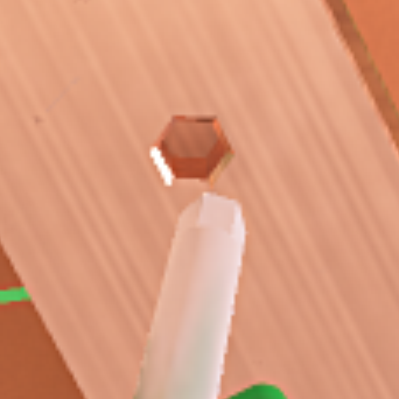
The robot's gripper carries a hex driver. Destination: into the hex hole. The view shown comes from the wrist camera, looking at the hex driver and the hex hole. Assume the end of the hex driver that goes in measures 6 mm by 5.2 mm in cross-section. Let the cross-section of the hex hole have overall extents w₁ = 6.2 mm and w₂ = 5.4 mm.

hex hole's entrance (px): [192, 152]
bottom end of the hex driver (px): [213, 222]
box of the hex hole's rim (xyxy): [159, 122, 225, 181]
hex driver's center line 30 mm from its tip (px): [187, 341]
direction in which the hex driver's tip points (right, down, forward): [0.18, -0.38, 0.91]
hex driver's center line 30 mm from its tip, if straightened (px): [224, 348]
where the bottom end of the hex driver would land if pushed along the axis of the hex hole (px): [210, 189]
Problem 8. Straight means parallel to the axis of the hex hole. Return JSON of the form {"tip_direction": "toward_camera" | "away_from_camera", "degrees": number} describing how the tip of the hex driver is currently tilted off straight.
{"tip_direction": "away_from_camera", "degrees": 2}
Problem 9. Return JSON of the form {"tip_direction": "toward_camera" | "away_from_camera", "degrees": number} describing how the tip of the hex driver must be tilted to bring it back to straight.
{"tip_direction": "toward_camera", "degrees": 2}
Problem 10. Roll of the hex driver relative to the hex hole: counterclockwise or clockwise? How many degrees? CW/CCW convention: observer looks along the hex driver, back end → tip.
clockwise, 12 degrees
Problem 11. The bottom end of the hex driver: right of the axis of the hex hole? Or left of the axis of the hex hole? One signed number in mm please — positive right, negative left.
1.3
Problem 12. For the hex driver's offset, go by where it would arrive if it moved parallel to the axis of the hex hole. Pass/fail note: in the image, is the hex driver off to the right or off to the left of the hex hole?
Off to the right
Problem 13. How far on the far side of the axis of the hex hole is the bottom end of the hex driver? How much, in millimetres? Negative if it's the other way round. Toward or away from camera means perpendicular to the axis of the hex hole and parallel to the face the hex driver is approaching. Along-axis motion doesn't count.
3.6
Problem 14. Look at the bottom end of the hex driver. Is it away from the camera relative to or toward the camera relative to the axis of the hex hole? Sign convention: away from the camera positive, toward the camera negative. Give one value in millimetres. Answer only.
3.6
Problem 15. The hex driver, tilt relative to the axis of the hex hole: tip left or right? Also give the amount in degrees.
right, 5 degrees
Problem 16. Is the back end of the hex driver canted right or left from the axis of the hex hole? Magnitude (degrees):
left, 5 degrees
